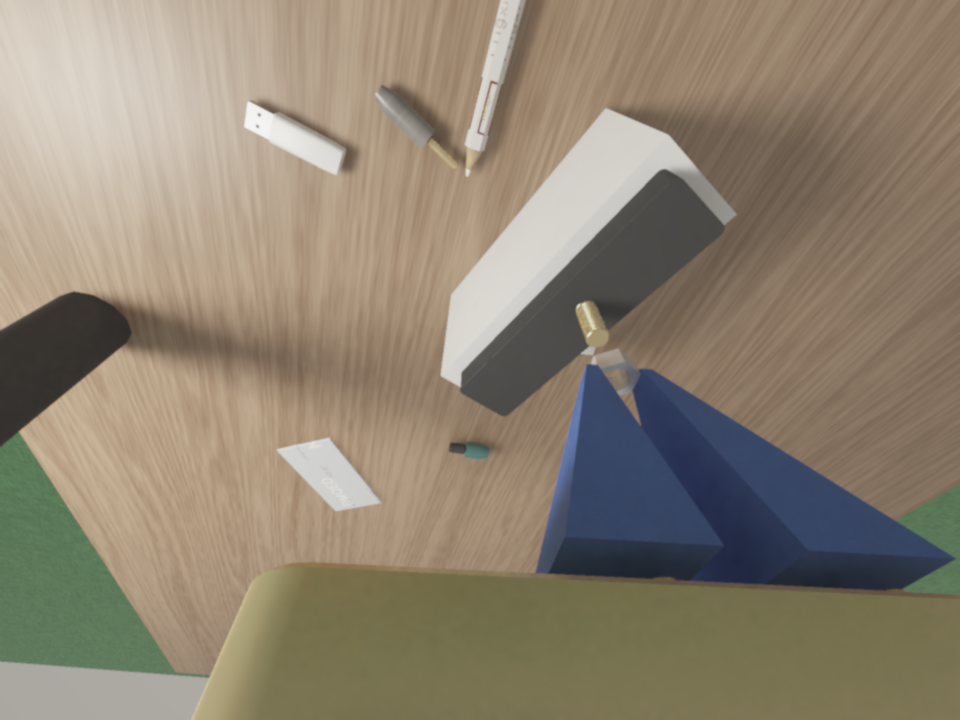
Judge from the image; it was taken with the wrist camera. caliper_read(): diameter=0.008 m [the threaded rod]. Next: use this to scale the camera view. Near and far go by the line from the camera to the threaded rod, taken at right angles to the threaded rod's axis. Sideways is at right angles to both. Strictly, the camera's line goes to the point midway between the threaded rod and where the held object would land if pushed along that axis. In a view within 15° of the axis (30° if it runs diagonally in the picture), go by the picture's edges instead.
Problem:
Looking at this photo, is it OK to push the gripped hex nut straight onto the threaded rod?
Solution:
Yes. It's lined up and straight, so slide it straight on.
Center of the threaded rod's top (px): [597, 338]
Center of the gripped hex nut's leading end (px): [609, 366]
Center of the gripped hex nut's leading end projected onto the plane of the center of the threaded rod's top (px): [598, 339]
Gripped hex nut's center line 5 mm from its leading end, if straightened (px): [614, 376]
